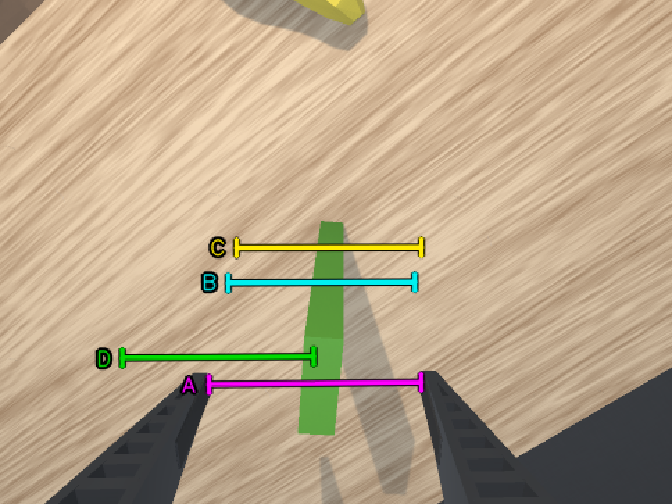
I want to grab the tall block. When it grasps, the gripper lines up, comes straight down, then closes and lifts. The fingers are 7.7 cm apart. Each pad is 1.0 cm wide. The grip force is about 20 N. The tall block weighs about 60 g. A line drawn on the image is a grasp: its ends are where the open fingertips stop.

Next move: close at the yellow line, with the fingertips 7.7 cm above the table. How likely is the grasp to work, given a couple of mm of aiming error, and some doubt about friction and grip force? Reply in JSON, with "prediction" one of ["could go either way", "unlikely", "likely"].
{"prediction": "unlikely"}
